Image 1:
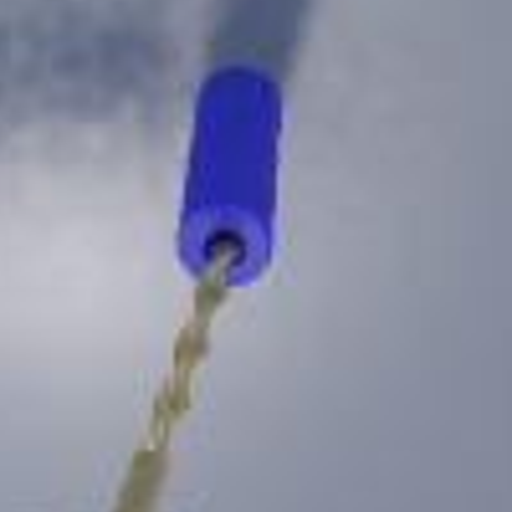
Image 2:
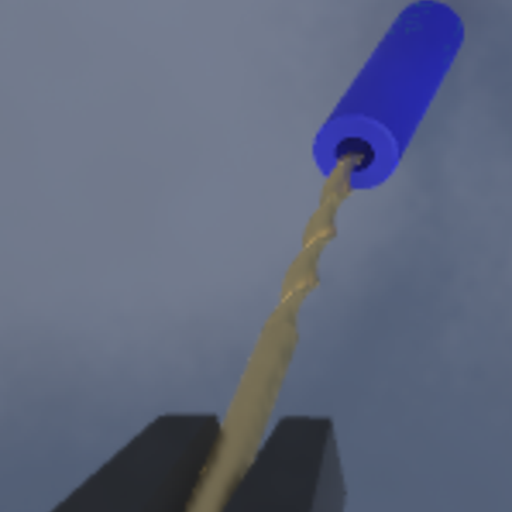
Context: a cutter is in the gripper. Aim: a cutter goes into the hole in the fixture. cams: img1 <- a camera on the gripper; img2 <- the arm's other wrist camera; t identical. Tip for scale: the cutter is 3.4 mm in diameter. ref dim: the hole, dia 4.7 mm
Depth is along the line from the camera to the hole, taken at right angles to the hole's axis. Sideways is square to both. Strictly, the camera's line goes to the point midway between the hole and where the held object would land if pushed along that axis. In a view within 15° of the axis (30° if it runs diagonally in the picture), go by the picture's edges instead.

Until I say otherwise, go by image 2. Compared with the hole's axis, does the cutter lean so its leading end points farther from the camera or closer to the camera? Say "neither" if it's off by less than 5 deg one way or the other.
farther
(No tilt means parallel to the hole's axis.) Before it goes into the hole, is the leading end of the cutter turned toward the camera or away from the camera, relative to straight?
away
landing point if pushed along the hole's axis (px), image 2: [351, 156]
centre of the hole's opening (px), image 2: [354, 154]
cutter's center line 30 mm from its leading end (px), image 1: [157, 442]
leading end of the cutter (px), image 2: [350, 158]
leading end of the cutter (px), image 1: [227, 249]
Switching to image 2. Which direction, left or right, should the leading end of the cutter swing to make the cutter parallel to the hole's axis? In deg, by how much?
right, 5 deg
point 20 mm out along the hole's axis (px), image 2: [285, 268]
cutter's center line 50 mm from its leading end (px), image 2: [219, 488]
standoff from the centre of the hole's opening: 0 mm
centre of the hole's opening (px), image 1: [224, 249]
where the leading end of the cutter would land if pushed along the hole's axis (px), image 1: [228, 246]
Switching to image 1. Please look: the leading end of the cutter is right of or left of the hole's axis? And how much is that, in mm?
0 mm
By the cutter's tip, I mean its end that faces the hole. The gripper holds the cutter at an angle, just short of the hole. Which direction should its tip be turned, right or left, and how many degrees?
Left, 9 degrees
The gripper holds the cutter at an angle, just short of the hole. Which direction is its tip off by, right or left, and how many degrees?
Right, 9 degrees
